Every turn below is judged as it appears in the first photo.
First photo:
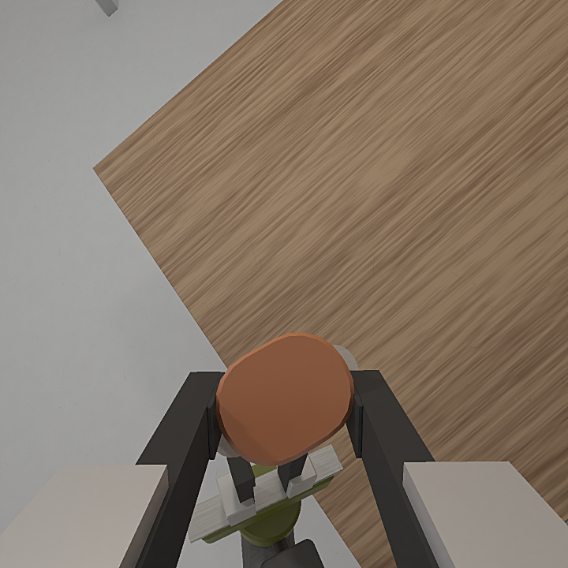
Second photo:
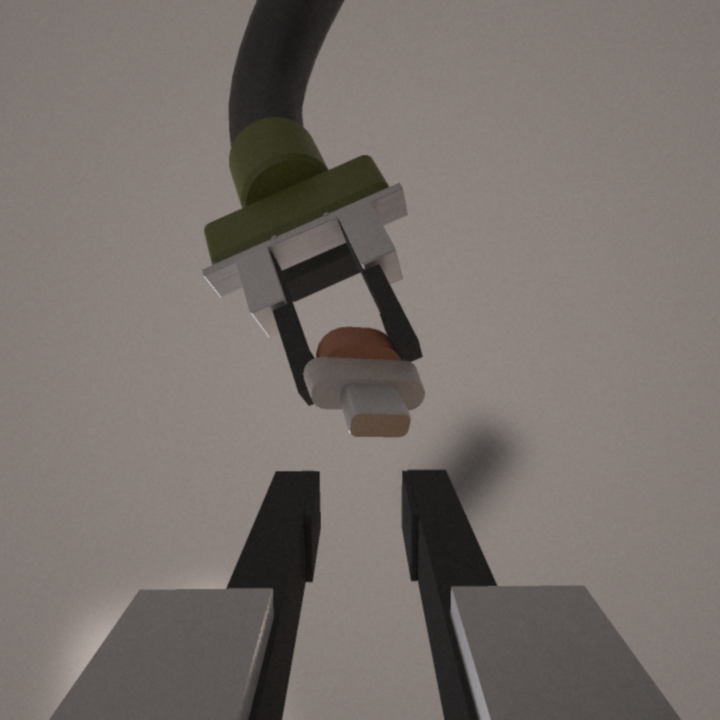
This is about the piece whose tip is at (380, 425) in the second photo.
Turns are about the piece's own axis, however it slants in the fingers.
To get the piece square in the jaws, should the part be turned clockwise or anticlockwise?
Clockwise
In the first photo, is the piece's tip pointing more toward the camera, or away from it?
Away
